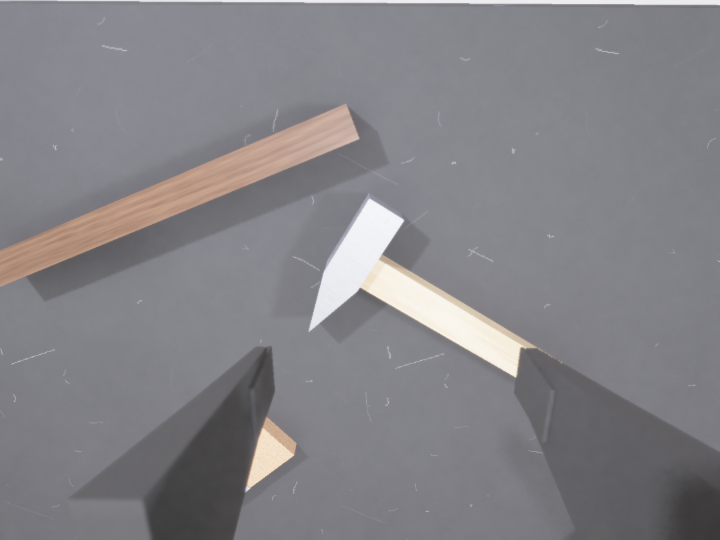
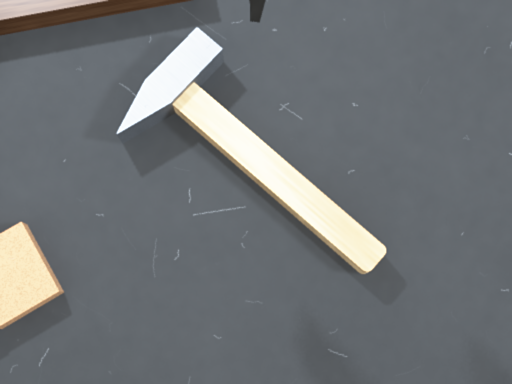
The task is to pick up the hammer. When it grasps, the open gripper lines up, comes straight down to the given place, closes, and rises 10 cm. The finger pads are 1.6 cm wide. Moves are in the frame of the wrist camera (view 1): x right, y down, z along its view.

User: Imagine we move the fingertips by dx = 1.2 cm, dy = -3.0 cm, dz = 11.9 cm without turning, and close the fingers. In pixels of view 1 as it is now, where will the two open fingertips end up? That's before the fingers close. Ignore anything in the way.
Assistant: (334, 271) and (460, 272)

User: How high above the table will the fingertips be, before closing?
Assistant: 1.6 cm

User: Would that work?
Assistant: No

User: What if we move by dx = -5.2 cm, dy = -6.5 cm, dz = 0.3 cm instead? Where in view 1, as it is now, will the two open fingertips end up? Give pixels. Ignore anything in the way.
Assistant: (113, 165) and (351, 165)

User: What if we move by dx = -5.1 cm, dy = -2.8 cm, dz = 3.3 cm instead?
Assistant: (161, 278) and (354, 279)

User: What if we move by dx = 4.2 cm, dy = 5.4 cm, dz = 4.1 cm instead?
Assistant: (395, 475) and (579, 477)
